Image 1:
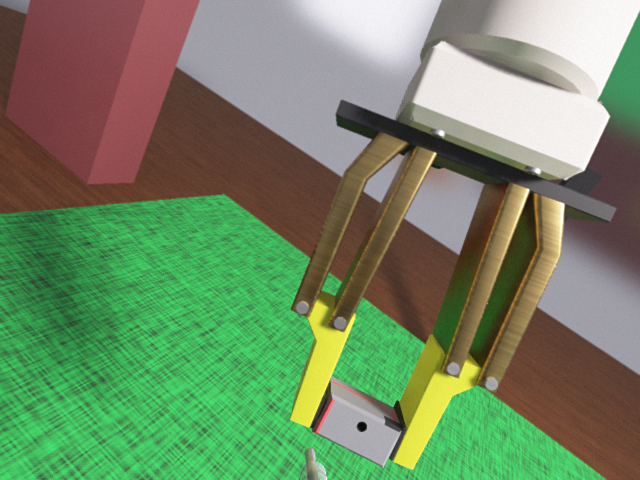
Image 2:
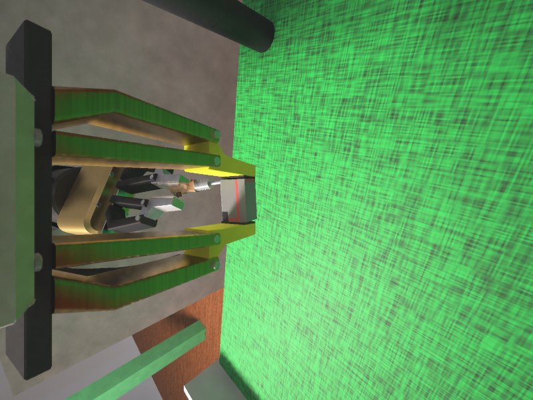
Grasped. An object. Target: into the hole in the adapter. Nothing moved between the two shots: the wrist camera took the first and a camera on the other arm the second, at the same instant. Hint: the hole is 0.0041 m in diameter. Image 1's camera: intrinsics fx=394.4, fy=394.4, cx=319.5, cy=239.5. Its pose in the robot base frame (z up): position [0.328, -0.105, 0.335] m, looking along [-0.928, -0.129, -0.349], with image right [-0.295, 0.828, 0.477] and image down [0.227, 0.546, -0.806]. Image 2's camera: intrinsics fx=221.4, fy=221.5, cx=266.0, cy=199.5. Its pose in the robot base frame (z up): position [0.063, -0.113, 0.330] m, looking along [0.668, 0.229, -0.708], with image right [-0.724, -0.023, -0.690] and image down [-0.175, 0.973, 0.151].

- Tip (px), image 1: [309, 452]
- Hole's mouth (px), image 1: [361, 426]
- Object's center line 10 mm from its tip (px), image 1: [311, 468]
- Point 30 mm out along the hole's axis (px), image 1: [371, 473]
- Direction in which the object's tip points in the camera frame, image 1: [-0.10, -0.01, 1.00]
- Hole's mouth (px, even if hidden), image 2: [224, 201]
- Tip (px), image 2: [224, 181]
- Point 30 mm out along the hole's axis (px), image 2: [194, 201]
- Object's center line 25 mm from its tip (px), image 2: [199, 185]
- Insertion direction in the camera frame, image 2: [0.91, -0.01, -0.41]
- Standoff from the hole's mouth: 9 mm
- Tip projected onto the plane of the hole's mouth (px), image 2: [233, 180]
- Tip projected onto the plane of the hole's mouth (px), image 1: [310, 439]
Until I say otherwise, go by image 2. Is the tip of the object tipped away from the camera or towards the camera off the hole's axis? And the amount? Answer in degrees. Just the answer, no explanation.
2 deg away
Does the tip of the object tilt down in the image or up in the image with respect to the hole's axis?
Up
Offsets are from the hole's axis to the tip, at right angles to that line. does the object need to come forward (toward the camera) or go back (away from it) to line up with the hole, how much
forward, 13 mm
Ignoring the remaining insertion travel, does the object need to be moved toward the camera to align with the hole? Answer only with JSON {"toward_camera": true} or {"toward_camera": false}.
{"toward_camera": true}
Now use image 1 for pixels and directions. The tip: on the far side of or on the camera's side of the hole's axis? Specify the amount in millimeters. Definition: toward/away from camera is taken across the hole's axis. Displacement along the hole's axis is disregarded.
4 mm to the far side
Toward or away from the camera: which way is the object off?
Away from the camera
